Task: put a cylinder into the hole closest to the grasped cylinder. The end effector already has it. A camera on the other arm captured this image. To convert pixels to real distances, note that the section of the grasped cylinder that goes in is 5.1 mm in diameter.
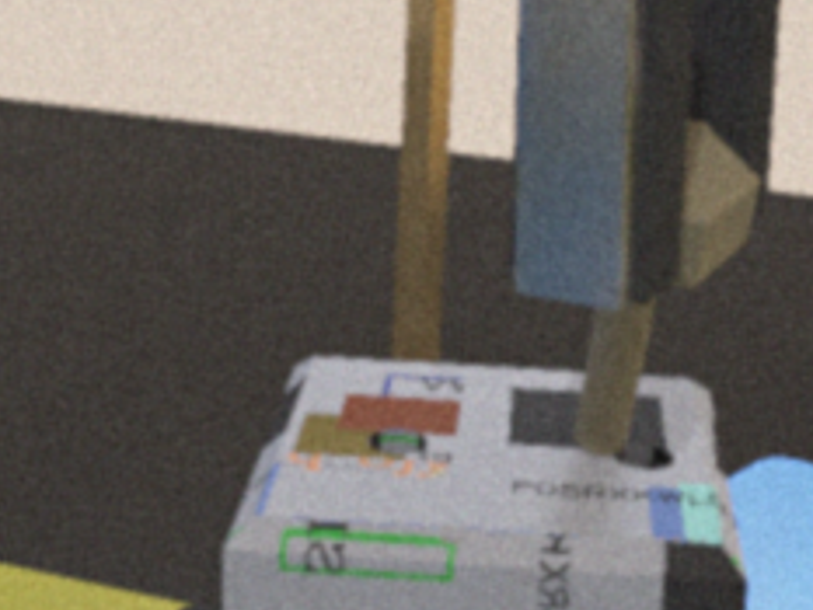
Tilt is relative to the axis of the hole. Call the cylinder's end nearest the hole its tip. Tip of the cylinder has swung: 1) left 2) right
1
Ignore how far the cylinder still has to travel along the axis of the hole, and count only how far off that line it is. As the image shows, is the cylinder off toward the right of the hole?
No
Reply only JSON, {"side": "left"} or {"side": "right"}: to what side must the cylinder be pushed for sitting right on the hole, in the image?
{"side": "right"}
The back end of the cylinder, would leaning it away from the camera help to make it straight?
Yes
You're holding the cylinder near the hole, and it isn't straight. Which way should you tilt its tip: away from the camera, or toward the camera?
toward
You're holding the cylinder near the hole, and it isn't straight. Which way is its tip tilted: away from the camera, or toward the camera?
away
